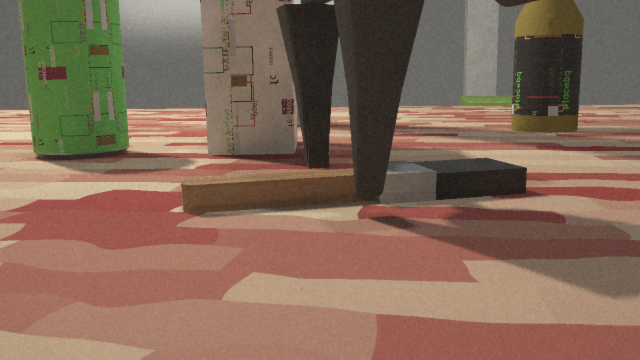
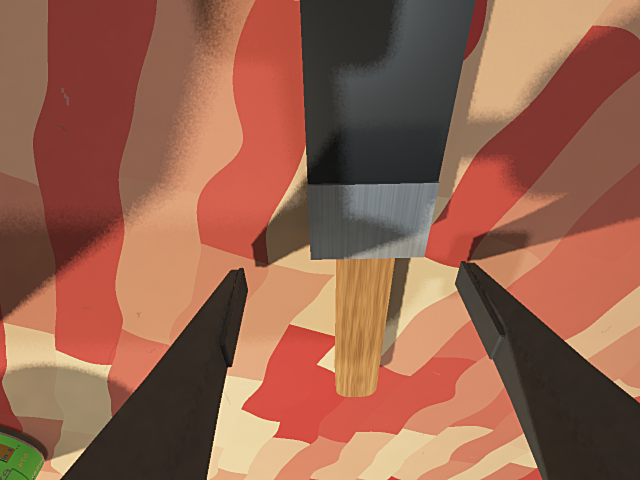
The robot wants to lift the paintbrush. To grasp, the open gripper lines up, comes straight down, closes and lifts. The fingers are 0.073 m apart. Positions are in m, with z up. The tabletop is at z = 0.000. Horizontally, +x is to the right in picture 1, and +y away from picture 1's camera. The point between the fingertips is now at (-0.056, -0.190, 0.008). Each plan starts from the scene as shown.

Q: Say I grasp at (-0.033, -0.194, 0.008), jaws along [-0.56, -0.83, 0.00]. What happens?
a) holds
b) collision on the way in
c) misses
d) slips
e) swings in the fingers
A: b

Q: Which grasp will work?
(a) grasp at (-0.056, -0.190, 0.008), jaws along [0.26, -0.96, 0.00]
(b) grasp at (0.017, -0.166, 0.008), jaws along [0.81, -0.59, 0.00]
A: (a)

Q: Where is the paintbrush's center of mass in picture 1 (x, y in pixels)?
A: (374, 182)

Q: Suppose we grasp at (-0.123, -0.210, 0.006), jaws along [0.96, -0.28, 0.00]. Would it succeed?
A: No.

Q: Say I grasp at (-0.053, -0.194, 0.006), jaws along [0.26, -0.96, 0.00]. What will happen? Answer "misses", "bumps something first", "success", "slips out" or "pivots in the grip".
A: success

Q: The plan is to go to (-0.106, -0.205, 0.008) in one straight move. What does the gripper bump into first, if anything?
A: Nothing
